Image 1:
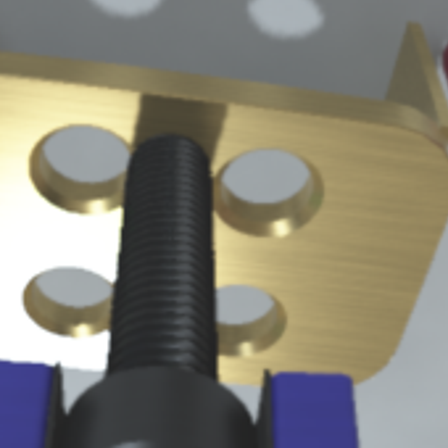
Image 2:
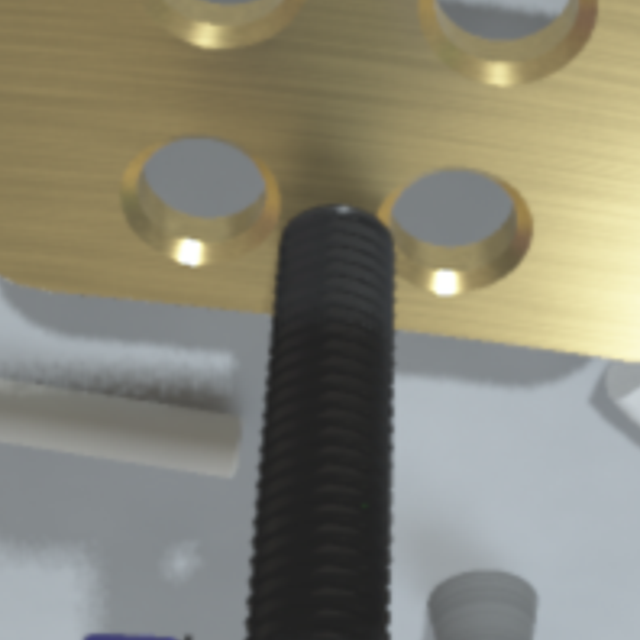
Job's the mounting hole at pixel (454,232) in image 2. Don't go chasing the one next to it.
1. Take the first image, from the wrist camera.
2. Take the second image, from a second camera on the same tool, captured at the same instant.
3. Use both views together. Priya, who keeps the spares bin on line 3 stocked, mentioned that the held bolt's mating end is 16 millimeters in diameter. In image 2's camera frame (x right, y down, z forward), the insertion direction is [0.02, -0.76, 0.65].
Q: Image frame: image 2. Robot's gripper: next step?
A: Swing the held bolt's back end 7° toward the viewer, pivoting on its leading end. Move the held bolt 15.7 mm to the right and 0.9 mm toward the viewer. Then push it straight in.
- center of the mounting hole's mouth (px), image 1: (84,171)
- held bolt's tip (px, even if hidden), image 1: (169,169)
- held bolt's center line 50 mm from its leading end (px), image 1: (162,342)
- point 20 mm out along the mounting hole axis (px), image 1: (73,242)
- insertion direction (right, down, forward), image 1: [0.02, -0.67, 0.75]
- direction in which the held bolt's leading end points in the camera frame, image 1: [0.01, -0.56, 0.83]
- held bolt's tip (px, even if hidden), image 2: (337,243)
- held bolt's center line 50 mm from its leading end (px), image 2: (320,566)
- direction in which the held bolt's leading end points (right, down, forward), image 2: [0.03, -0.84, 0.54]
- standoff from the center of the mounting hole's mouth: 1.1 mm
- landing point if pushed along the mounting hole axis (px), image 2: (337,238)
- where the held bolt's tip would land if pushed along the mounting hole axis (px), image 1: (169,165)
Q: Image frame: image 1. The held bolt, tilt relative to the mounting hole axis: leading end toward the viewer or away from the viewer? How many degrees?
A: away, 8°
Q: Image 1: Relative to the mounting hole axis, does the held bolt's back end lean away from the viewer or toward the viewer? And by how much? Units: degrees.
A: toward, 8°
